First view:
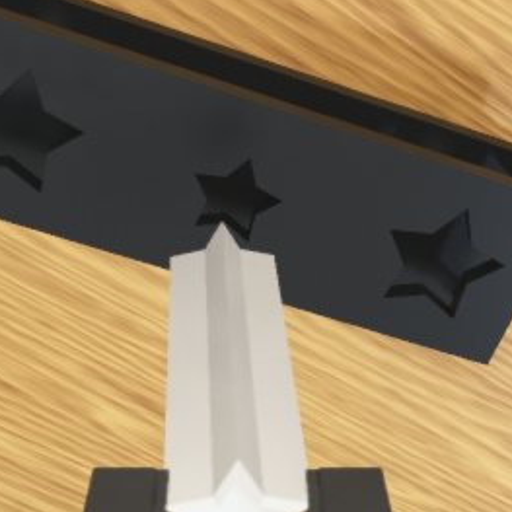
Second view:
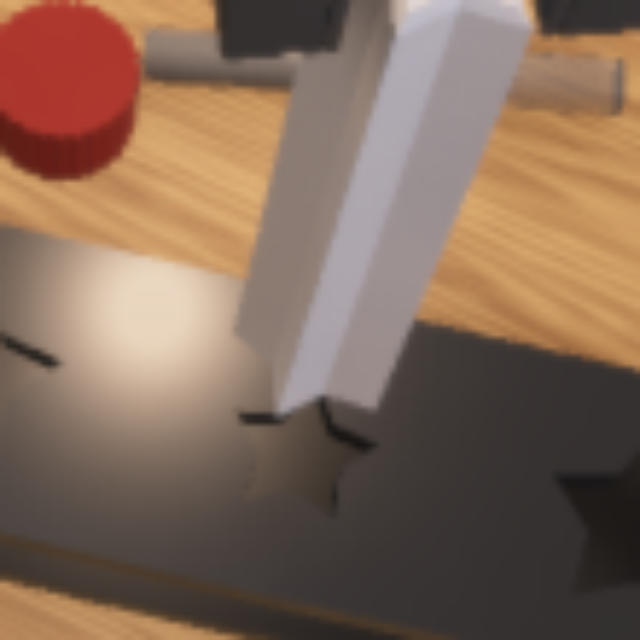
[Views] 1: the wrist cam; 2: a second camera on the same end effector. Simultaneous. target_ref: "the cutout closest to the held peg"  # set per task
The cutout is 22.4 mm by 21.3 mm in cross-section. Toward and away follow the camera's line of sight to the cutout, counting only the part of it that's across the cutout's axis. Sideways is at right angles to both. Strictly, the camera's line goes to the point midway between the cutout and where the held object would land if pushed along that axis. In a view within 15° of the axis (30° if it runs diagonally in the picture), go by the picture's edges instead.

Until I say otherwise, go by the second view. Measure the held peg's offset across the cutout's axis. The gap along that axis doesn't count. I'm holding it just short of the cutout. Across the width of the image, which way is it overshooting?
To the left.
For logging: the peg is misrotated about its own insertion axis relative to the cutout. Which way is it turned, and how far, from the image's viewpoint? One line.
counterclockwise 19.0 degrees
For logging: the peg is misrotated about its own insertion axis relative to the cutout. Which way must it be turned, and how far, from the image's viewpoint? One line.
clockwise 19.0 degrees
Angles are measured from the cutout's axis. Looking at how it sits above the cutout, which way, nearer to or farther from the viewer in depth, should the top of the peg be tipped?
Toward the viewer
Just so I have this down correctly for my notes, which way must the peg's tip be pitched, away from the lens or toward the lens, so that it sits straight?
Away
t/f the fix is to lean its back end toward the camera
true
